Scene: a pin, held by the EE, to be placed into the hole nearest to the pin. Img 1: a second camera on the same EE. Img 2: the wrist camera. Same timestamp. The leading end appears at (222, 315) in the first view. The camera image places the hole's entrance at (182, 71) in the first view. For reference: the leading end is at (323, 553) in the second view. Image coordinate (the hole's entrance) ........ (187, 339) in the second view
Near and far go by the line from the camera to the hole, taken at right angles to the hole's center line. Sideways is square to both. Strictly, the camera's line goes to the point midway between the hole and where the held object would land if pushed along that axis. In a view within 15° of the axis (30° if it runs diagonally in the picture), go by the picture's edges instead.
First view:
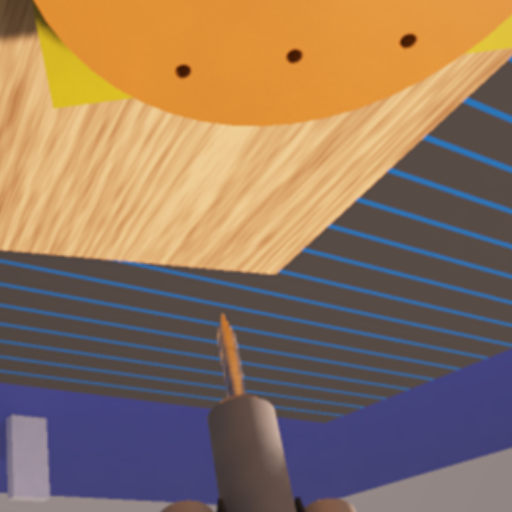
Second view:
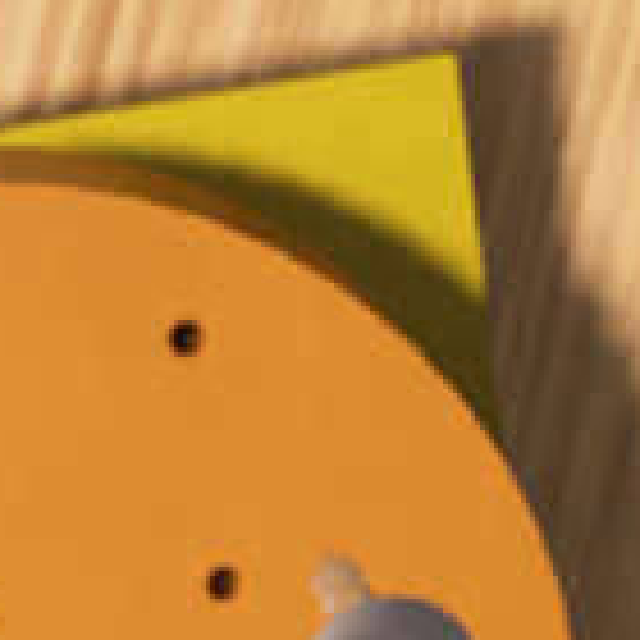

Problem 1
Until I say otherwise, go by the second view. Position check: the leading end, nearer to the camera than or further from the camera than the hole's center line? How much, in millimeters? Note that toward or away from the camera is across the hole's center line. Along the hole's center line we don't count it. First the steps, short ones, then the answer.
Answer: The second view: leading end at (323, 553), hole at (187, 339)
The first view: leading end at (222, 315), hole at (182, 71)
Let g be the gap along the axis, d the offset away from the second view's camera, and s the offset to the right in the second view
s ≈ 2.3 mm
In the second view it looks 19.9 mm out along the axis: 0.3 g + 0.95 d - 0.01 s = 19.9
In the first view it looks 50.7 mm out along the axis: 0.57 g - 0.81 d + 0.16 s = 50.7
Solving: g = 81.5 mm, d = -4.8 mm
Final answer: nearer, 4.8 mm
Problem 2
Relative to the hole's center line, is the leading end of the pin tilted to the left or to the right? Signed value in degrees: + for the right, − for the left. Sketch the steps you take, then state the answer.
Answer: Leading end at (323, 553)
10 mm back along its center line: (348, 600)
If it were straight, that would be at (348, 600)
The difference has a component of 0.0 px to the left
At about 13.22 px/mm, that's 0.0 / 13.22 = 0.0 mm
Its rear end leans asin(0.0 / 10) = 0° that way
Final answer: 0
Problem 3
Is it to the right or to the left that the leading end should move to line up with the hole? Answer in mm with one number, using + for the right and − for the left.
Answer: -2.3
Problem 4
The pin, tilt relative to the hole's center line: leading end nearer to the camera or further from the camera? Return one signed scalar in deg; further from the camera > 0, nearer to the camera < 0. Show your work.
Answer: If it were straight, the pin would be seen about 23° from end-on
It's seen about 23° from end-on
Its rear end leans 23 - 23 = 0°
Final answer: 0
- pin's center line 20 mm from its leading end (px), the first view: (236, 394)
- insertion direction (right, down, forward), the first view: [-0.03, -0.75, 0.66]
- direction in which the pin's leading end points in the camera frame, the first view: [-0.03, -0.75, 0.66]
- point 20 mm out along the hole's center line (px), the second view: (213, 390)
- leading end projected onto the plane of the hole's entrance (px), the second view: (188, 294)
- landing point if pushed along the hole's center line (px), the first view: (180, 88)
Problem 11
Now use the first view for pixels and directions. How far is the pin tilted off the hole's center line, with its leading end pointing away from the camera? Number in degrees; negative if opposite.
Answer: 0
